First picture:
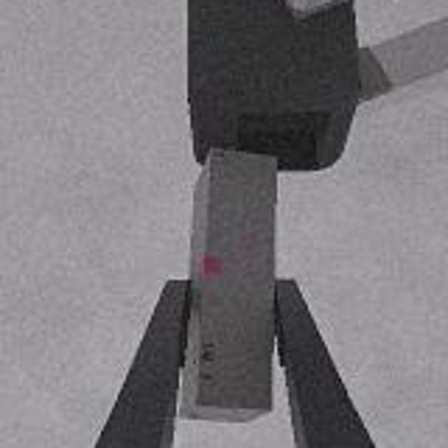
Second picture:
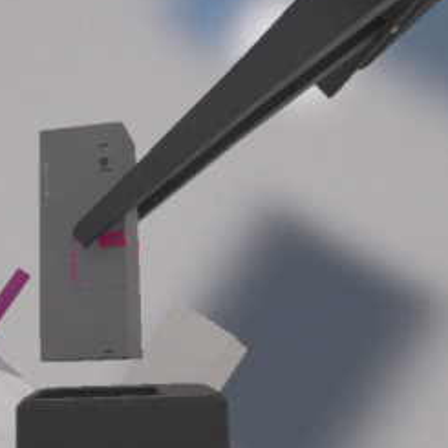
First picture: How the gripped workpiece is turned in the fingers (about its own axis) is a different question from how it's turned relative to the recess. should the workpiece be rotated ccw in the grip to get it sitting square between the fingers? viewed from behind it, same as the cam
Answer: yes
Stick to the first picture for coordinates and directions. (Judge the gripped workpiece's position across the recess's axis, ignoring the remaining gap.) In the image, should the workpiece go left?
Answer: No
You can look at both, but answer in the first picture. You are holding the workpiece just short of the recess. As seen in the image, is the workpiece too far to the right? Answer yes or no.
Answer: No
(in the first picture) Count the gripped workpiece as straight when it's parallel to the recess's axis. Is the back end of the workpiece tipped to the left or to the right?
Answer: left
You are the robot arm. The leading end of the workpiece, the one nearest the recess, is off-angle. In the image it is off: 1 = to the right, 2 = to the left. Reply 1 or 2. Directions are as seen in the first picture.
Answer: 1
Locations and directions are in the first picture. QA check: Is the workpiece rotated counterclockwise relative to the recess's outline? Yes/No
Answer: No
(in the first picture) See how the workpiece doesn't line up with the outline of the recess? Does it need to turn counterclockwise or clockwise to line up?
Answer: counterclockwise
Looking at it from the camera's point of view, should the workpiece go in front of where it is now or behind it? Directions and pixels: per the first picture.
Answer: front
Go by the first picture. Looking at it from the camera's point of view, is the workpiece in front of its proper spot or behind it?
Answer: behind
